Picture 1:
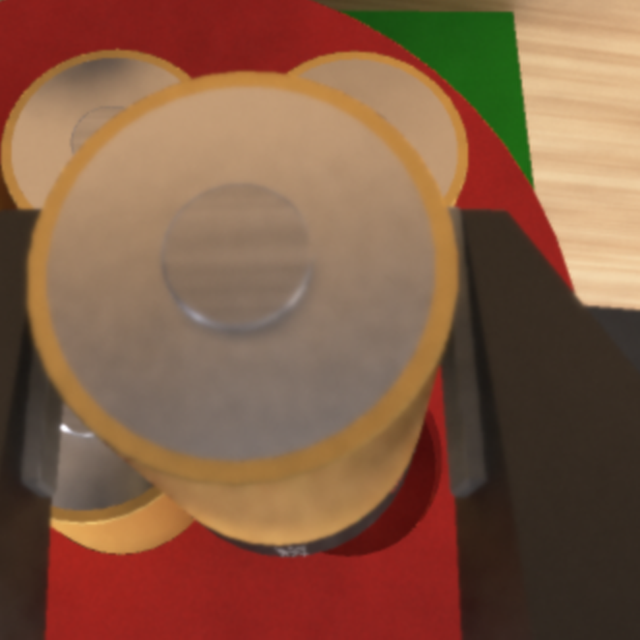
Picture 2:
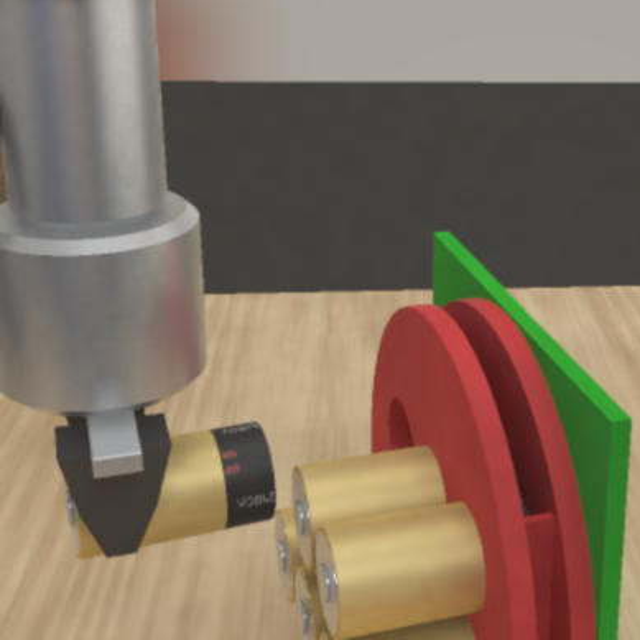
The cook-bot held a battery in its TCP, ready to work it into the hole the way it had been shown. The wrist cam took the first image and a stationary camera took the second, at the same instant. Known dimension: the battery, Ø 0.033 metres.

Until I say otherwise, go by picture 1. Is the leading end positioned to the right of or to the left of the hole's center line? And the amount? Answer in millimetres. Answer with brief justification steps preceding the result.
Leading end at (285, 417), hole at (344, 451)
Gap along the axis ≈ 50.4 mm
Pushed straight in, it lands at (277, 476)
Its miss has a component of 67.4 px to the left
Scale that way ≈ 5.88 px/mm
Offset = 67.4 / 5.88 = 11.5 mm
So: Left, 11.5 mm
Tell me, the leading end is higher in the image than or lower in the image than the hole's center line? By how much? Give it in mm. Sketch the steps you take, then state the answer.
Leading end at (285, 417), hole at (344, 451)
Gap along the axis ≈ 50.4 mm
Pushed straight in, it lands at (277, 476)
Its miss has a component of 25.3 px toward the bottom of the picture
Scale that way ≈ 6.11 px/mm
Offset = 25.3 / 6.11 = 4.1 mm
So: Lower, 4.1 mm
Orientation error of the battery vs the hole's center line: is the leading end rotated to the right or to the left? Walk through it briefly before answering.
Leading end at (285, 417)
50 mm back along its center line: (251, 301)
If it were straight, that would be at (301, 300)
The difference has a component of 50.5 px to the left
At about 11.74 px/mm, that's 50.5 / 11.74 = 4.3 mm
Its rear end leans asin(4.3 / 50) = 5° that way, so its leading end points to the right
So: Right
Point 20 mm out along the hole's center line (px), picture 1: (354, 429)
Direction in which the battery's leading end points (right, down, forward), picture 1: [0.09, 0.45, 0.89]
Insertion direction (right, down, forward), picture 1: [0.00, 0.45, 0.89]
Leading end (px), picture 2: (263, 470)
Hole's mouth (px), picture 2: (400, 444)
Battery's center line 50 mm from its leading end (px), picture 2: (107, 500)
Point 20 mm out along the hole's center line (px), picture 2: (345, 452)
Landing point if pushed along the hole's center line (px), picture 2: (409, 448)
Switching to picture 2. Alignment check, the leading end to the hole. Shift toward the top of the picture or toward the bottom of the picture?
Up
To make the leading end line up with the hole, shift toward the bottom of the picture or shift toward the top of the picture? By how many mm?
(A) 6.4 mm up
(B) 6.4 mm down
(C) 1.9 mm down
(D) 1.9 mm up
D
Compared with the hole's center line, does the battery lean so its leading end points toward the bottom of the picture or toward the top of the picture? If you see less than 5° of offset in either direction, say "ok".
ok
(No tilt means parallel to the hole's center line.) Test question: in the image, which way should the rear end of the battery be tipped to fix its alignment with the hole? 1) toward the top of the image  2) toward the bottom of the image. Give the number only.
1
